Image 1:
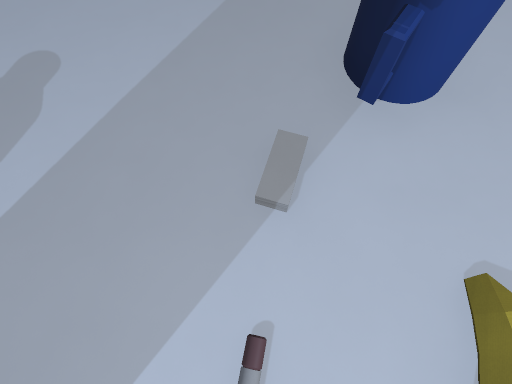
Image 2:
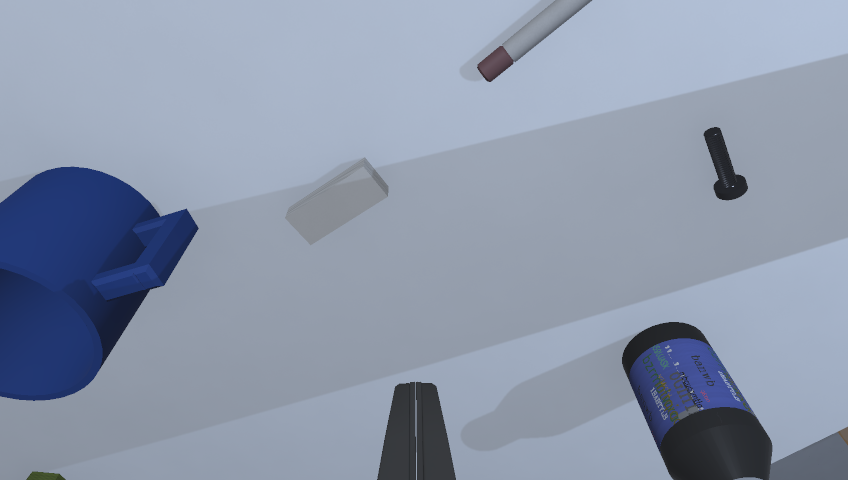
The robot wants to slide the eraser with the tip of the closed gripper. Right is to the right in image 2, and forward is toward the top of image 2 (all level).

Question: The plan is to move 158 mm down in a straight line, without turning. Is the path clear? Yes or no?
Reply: Yes
